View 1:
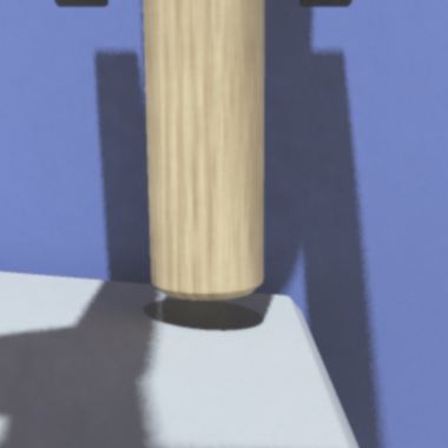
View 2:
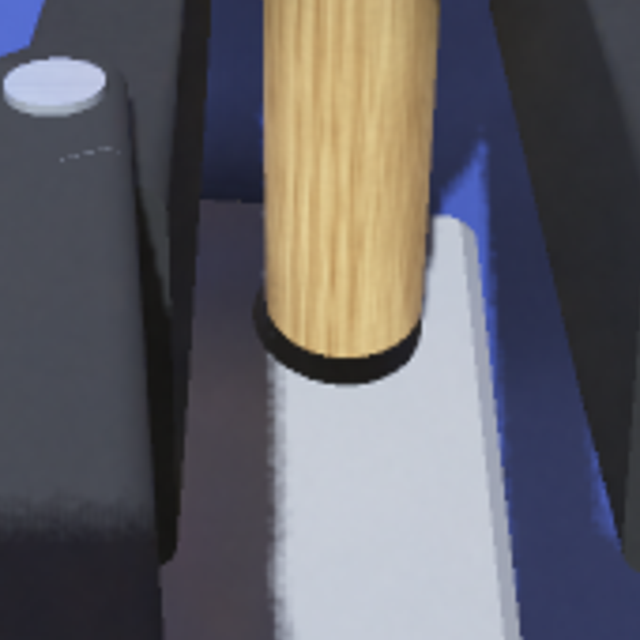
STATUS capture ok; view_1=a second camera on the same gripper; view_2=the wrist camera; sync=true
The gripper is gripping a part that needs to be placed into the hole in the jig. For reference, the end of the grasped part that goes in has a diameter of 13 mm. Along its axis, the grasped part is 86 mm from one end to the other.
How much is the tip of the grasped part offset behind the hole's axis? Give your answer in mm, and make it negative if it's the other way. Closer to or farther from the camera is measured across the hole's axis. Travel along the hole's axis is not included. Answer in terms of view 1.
-1.5
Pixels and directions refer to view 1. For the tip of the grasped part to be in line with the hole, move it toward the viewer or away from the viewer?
away
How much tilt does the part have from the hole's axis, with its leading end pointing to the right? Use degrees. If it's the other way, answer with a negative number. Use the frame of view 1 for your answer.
5.5
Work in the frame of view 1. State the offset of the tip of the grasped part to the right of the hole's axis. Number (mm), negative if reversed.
0.2
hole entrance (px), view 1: (203, 313)
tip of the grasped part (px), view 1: (207, 288)
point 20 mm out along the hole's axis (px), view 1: (218, 143)
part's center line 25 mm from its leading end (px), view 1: (204, 65)
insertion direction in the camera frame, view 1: [-0.09, 0.96, 0.26]
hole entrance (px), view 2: (336, 318)
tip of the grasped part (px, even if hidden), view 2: (343, 305)
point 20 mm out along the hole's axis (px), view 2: (364, 150)
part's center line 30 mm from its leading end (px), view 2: (350, 35)
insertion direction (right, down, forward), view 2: [-0.05, 0.78, 0.63]
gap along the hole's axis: 3.4 mm
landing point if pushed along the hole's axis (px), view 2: (339, 332)
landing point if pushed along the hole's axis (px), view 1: (204, 317)
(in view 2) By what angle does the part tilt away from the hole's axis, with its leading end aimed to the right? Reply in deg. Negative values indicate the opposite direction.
5.4
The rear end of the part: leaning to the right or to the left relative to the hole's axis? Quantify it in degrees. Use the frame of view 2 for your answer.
left, 5.4 degrees
